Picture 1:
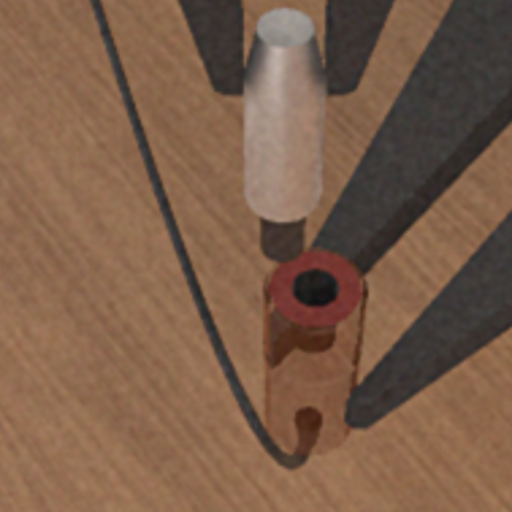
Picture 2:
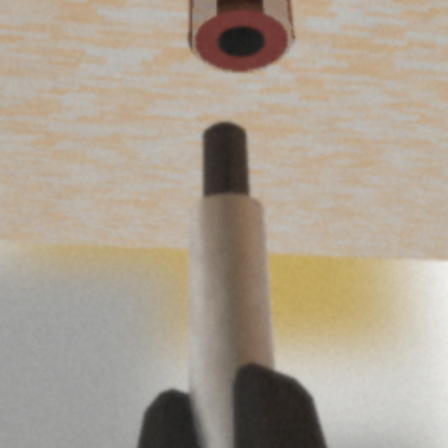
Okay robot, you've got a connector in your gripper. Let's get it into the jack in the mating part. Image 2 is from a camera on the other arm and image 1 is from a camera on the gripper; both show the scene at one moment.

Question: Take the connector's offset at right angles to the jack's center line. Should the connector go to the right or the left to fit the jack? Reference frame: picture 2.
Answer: It should go to the right.

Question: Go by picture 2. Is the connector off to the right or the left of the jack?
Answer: It's off to the left.

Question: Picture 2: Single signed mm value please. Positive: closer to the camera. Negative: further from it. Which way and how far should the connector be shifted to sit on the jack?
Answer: 4
